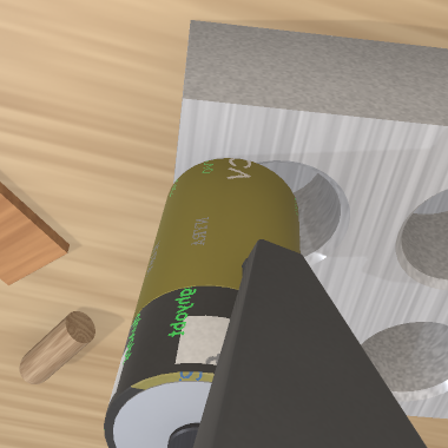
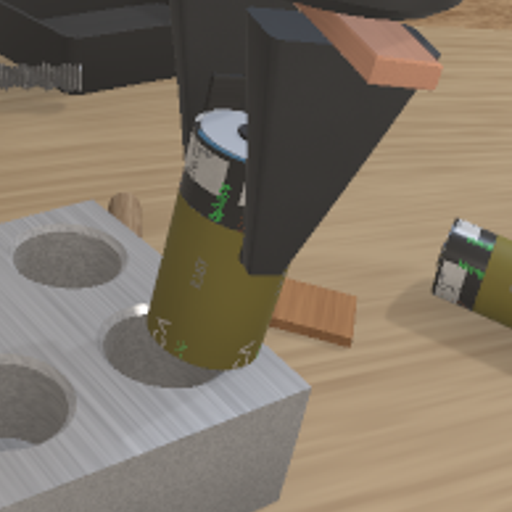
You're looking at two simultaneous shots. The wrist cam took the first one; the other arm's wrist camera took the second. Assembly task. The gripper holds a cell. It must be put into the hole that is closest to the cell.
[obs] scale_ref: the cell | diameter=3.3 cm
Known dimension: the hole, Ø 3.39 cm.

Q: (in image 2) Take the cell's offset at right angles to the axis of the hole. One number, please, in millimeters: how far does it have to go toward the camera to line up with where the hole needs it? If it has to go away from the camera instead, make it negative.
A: +5.8 mm
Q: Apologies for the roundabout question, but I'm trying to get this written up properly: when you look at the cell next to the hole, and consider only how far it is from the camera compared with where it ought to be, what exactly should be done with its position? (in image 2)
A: Move it closer to the camera
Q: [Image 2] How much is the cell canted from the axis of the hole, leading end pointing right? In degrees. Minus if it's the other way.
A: -6
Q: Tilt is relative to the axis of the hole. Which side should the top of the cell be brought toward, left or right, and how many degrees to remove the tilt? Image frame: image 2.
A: Left, 6°
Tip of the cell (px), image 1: [231, 213]
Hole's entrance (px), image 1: [274, 221]
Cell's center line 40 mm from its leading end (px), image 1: [216, 341]
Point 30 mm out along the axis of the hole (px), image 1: [286, 316]
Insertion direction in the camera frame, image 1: [0.01, -0.53, 0.85]
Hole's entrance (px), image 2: [164, 344]
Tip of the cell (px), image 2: [203, 333]
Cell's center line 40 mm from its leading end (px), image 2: [239, 210]
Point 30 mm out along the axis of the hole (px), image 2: [176, 252]
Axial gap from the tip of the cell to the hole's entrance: 1.8 mm
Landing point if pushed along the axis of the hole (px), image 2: [202, 338]
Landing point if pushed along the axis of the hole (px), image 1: [231, 208]
